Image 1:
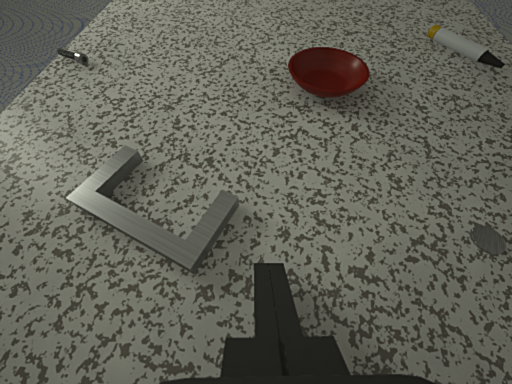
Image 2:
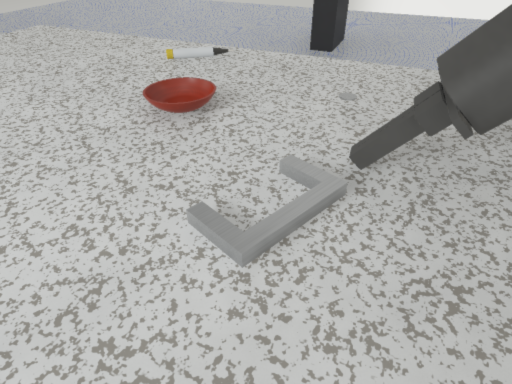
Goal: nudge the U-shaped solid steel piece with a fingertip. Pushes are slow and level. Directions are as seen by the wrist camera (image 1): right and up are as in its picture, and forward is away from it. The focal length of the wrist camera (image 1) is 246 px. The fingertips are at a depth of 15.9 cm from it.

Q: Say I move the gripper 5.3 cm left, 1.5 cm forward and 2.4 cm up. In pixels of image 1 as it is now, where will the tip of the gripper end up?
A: (191, 233)

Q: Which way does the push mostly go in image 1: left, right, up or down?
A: left

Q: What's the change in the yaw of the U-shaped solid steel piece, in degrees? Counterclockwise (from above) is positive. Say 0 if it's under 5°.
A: 0
